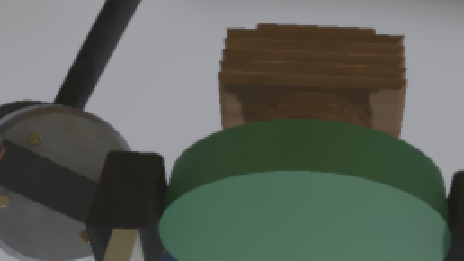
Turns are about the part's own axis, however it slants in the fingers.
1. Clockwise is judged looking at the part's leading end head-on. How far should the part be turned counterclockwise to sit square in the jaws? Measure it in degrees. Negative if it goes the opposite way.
1
